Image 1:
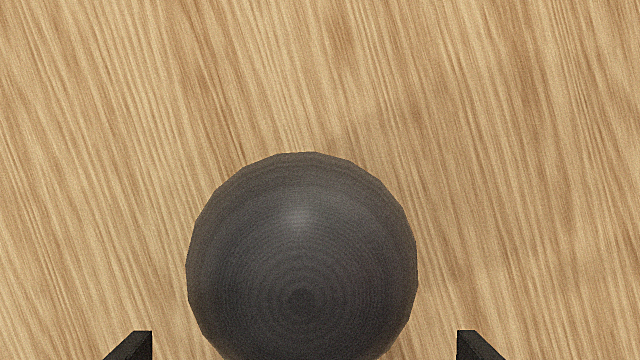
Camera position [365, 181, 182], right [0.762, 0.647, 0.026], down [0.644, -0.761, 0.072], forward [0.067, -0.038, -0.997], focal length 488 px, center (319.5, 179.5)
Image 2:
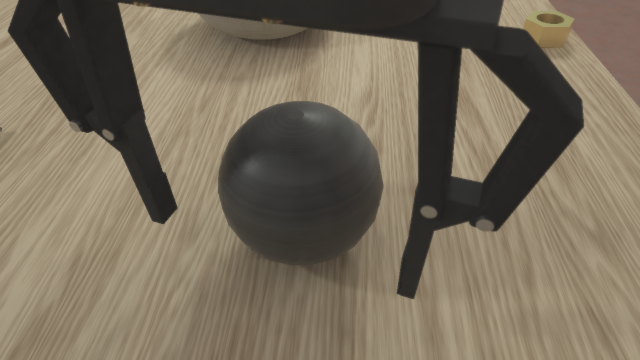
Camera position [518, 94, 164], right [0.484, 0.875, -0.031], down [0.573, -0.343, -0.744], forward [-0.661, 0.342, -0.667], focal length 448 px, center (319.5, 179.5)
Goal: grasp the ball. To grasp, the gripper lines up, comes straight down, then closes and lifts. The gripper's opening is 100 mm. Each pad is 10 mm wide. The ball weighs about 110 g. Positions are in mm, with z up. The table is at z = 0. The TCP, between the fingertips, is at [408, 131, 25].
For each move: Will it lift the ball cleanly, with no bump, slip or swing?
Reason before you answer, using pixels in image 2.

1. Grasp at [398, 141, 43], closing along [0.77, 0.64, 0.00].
Open fingertips: [179, 165] and [412, 224]
Their height above the table: 43 mm
Way in: clear.
The fingers overlap it by 25 mm from their tips.
Width at the pads: 62 mm
Once gripped, the pads press on it about 20° from head-on.
Weight: about 110 g
Center of mass: [301, 183], 15 mm horizontally from the middle of where it's gripped
The pads can hold that.
Answer: Yes.
